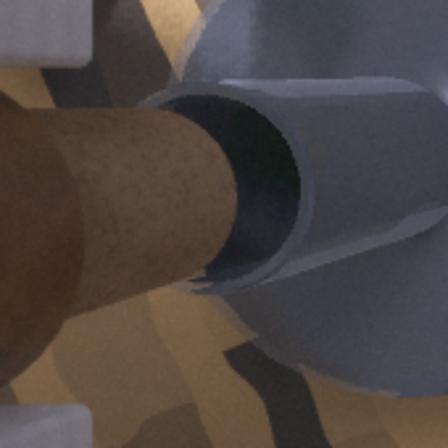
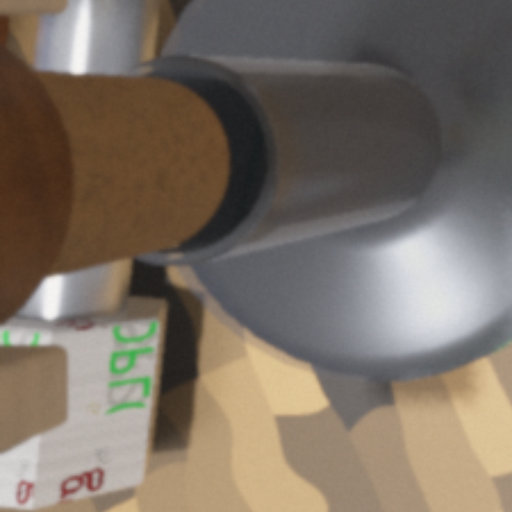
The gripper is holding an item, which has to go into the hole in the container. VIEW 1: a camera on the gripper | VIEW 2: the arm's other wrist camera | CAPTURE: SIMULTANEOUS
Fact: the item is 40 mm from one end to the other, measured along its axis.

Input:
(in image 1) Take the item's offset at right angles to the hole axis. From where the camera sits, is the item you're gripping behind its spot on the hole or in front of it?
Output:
Behind
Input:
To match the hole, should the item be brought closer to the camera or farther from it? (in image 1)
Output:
Closer
